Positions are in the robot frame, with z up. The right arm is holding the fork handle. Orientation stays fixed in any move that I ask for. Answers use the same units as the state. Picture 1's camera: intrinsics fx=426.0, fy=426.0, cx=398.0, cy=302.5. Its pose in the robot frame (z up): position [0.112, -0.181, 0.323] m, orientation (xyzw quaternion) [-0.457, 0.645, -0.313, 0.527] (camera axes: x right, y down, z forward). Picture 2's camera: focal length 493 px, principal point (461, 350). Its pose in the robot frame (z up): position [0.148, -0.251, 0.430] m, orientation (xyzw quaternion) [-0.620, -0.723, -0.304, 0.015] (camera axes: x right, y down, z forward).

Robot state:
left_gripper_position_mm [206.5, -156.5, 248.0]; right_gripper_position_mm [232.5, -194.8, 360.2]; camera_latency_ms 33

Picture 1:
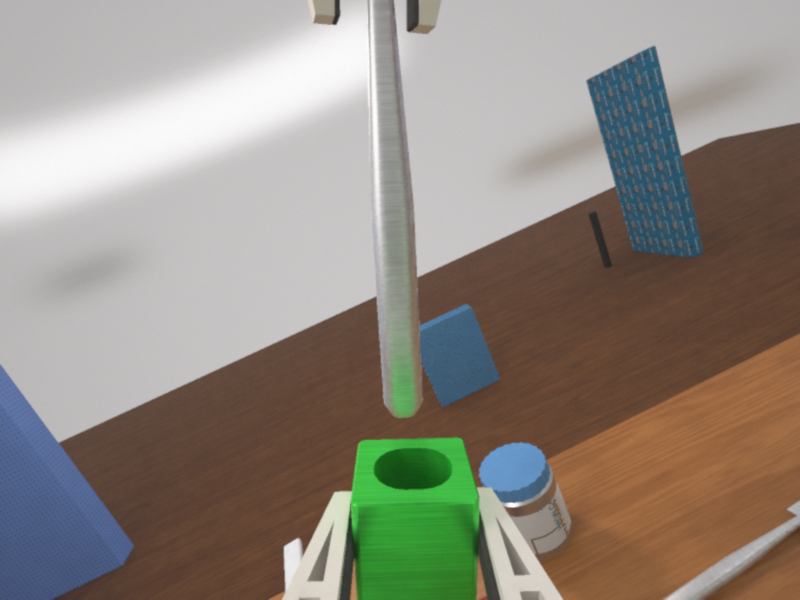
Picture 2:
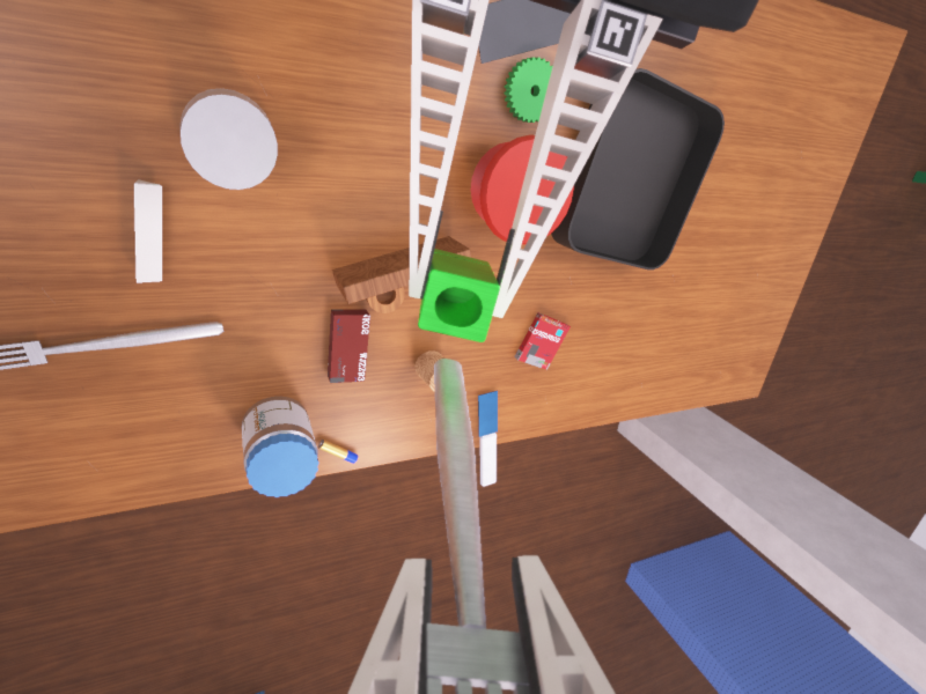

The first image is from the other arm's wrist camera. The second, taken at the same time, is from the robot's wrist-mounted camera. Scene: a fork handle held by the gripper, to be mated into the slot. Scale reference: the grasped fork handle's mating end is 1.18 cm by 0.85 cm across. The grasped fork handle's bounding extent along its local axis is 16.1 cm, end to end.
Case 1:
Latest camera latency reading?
33 ms

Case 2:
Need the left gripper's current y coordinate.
-156.5

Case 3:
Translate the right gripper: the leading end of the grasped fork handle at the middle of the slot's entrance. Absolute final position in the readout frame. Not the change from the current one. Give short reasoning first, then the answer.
Now at [232.5, -194.8, 360.2]
Move by [-25.4, -0.9, -1.0]
x: 232.5 - 25.4 = 207.1
y: -194.8 - 0.9 = -195.7
z: 360.2 - 1.0 = 359.2
So: [207.1, -195.7, 359.2]
